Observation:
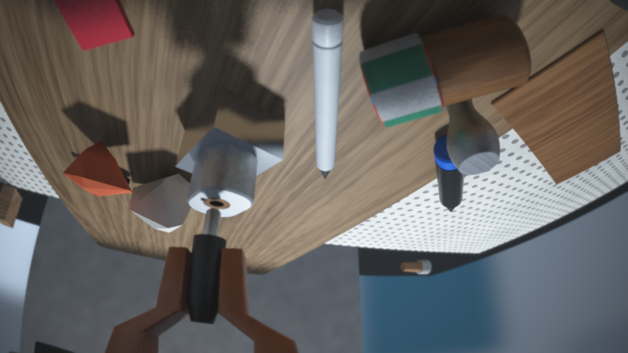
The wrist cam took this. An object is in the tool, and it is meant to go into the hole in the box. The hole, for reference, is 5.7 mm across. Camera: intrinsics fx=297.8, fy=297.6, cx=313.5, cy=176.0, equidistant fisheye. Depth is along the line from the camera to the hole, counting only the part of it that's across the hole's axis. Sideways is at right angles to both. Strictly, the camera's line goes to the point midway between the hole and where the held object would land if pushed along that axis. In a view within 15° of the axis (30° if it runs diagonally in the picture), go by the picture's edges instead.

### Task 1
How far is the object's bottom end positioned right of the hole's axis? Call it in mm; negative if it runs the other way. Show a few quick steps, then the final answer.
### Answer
Leading end at (214, 210), hole at (216, 203)
Gap along the axis ≈ 3.8 mm
Pushed straight in, it lands at (215, 200)
Its miss has a component of 1.8 px left
Scale that way ≈ 2.67 px/mm
Offset = 1.8 / 2.67 = 0.7 mm
Final answer: -0.7
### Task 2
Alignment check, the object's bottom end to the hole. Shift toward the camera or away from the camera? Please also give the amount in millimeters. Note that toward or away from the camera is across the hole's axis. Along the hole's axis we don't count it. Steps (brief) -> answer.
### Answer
Leading end at (214, 210), hole at (216, 203)
Gap along the axis ≈ 3.8 mm
Pushed straight in, it lands at (215, 200)
Its miss has a component of 3.0 px toward the camera
Scale that way ≈ 1.04 px/mm
Offset = 3.0 / 1.04 = 2.9 mm
Final answer: away, 2.9 mm
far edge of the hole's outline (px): (216, 206)
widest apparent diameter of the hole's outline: 15 px
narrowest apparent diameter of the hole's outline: 6 px
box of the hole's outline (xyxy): [209, 200, 224, 206]
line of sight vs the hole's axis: 68 deg
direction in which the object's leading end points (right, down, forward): [0.00, -0.87, 0.49]
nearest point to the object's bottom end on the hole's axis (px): (215, 213)
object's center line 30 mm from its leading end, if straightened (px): (204, 293)
